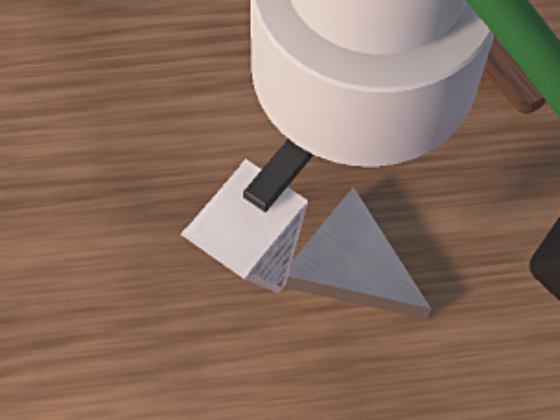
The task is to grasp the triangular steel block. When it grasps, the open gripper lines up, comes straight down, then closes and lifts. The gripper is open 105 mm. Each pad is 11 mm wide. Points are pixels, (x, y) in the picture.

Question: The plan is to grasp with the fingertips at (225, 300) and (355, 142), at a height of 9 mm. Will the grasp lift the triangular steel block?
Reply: No
